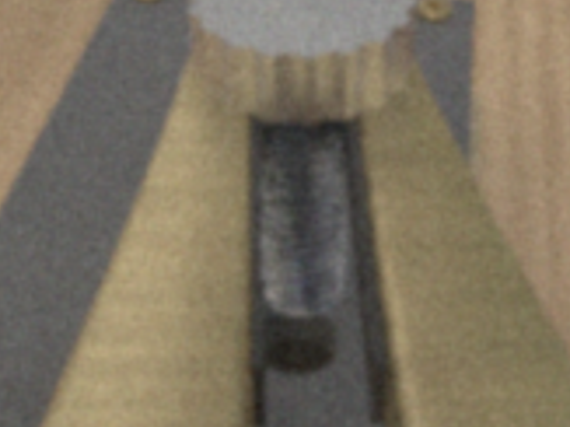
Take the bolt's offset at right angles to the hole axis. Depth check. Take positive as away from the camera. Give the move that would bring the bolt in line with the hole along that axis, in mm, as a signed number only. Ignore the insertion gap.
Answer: -2.7
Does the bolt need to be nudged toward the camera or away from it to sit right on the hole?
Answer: Toward it
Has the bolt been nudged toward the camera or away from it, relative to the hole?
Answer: Away from it
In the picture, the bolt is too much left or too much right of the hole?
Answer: Too much right
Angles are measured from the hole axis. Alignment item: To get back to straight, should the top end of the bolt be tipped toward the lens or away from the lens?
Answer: The top end should be tipped 2° toward the lens.
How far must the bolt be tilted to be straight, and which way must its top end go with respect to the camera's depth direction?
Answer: 2 degrees, top end toward the camera
